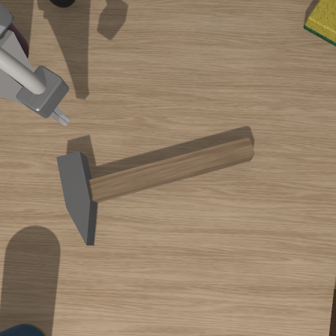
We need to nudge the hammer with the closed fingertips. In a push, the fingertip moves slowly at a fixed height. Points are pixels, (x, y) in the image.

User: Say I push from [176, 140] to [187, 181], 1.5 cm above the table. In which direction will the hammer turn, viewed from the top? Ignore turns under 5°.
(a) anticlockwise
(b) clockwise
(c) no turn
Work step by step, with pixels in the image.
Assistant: In the image, it goes mostly down.
The center of mass is at [89, 189].
The push's line passes right of the center of mass.
Pushing down, right of the center of mass, turns it clockwise.
Answer: b
